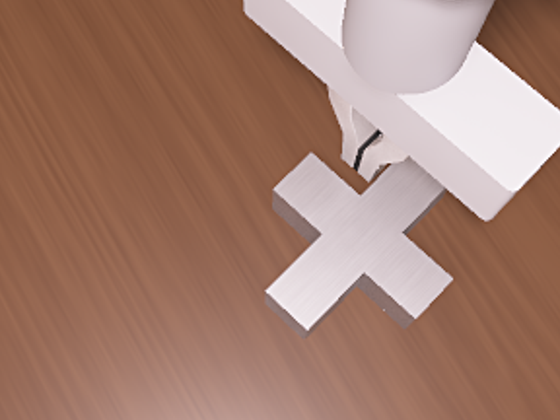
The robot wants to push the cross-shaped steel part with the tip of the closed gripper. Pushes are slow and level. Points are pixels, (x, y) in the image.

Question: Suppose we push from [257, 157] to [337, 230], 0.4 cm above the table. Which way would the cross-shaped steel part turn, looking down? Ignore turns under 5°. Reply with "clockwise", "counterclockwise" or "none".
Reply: none
